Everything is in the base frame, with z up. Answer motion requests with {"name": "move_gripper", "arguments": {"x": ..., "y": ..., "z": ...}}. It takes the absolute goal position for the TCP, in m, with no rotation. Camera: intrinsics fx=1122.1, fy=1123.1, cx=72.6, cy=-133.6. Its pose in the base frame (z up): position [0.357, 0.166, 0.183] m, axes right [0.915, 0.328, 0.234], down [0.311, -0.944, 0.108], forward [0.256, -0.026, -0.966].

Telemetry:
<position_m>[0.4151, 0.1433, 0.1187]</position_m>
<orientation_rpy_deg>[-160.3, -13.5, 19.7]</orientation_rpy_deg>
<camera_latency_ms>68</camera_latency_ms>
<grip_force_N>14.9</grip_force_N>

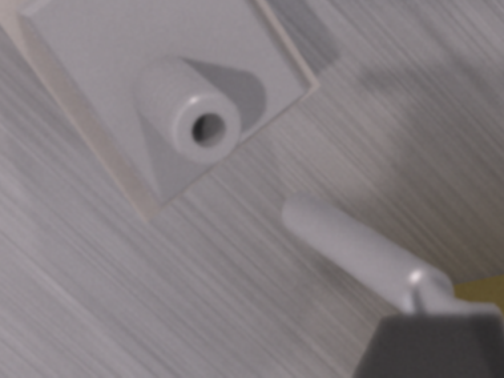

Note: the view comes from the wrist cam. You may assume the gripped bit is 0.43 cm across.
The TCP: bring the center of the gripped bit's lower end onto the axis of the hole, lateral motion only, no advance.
{"name": "move_gripper", "arguments": {"x": 0.4147, "y": 0.1429, "z": 0.1187}}

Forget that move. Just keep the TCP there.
{"name": "move_gripper", "arguments": {"x": 0.4151, "y": 0.1433, "z": 0.1187}}
